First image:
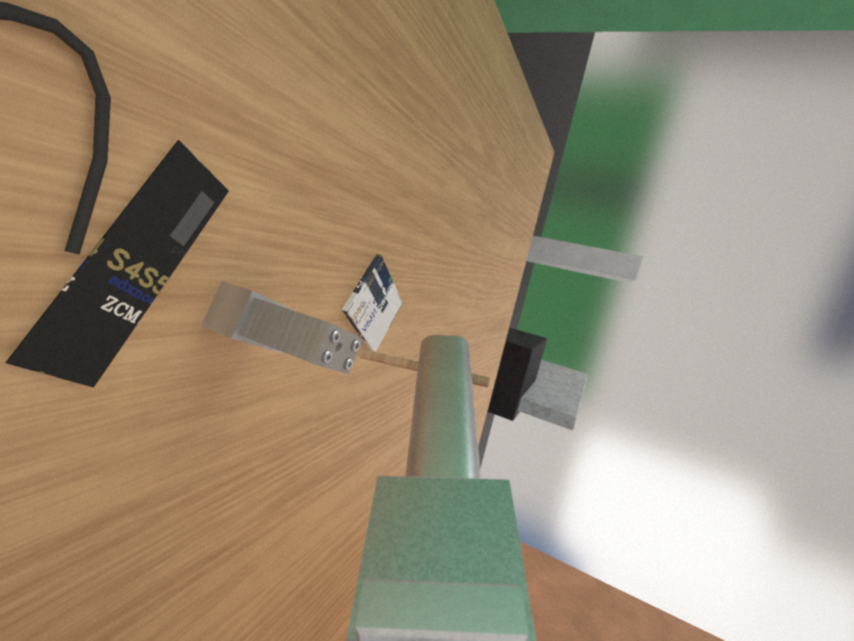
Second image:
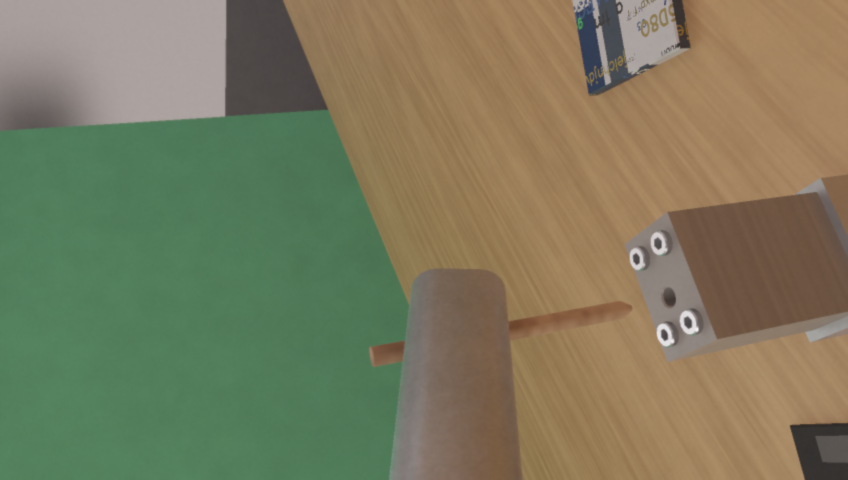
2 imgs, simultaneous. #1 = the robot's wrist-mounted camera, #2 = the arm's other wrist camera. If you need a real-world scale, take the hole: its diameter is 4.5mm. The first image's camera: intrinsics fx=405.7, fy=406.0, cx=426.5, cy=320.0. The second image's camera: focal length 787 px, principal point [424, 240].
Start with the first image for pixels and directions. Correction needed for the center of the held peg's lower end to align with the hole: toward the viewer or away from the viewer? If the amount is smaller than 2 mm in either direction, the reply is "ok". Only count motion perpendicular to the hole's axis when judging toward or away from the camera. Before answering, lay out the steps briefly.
The first image: tip at [357, 352], hole at [339, 347]
The second image: tip at [631, 307], hole at [668, 297]
Let g be the gap along the axis, d the offset away from the first image's camera, and s the offset downward in the first image
s ≈ -0.7 mm
In the first image it looks 8.0 mm out along the axis: 0.84 g + 0.54 d = 8.0
In the second image it looks 0.9 mm across the axis (down is positive): -0.97 d - 0.24 s = 0.9
Solving: g = 10.0 mm, d = -0.8 mm
Answer: ok
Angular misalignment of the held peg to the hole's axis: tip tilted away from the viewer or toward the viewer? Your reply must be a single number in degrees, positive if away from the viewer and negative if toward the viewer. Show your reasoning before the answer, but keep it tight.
Tip at [357, 352]
50 mm back along its center line: [466, 377]
If it were straight, that would be at [462, 390]
The difference has a component of 0.7 px away from the viewer
At about 0.65 px/mm, that's 0.7 / 0.65 = 1.1 mm
Its rear end leans asin(1.1 / 50) = 1° that way, so its tip points toward the viewer
Answer: -1
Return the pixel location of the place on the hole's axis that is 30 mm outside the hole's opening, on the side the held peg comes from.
[396, 368]
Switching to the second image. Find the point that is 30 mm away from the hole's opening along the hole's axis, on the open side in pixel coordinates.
[553, 318]
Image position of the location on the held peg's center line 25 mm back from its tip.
[527, 327]
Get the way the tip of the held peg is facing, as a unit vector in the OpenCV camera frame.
[0.95, -0.14, 0.26]
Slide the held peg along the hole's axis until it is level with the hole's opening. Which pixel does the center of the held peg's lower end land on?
[667, 301]
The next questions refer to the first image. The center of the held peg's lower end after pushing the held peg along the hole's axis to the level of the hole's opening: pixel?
[338, 346]
